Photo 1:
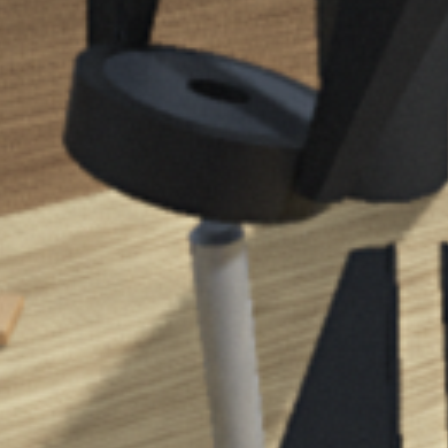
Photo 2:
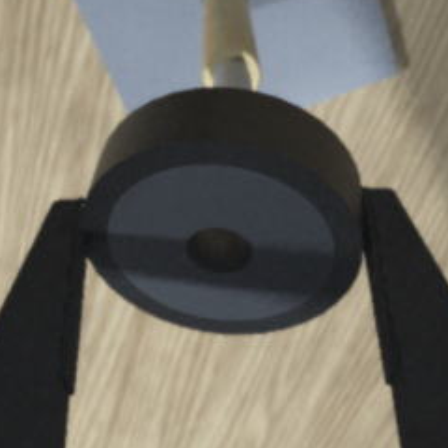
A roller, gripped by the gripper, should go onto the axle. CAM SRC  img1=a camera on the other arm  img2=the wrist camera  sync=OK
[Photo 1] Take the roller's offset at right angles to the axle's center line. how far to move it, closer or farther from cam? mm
farther, 3.8 mm
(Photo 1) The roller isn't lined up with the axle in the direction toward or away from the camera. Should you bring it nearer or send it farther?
Farther
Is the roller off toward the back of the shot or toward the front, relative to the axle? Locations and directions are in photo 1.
Toward the front
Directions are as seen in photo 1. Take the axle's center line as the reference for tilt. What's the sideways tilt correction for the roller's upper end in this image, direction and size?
Left, 17°
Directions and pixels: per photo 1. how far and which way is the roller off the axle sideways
1.1 mm left
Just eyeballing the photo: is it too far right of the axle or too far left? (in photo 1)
It's too far left.
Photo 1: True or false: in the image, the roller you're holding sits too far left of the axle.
True
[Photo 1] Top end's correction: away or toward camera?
toward
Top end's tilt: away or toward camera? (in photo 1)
away
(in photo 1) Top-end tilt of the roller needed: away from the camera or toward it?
The top end needs tilting 4° toward the camera.
